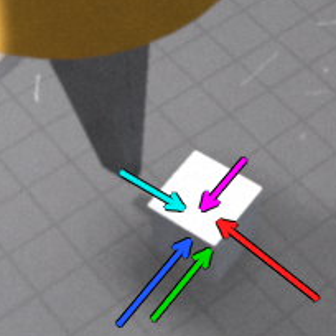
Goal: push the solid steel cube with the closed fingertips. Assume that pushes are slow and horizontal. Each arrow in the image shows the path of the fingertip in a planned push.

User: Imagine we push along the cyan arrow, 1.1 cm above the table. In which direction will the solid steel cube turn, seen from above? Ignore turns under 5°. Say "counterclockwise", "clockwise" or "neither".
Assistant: neither
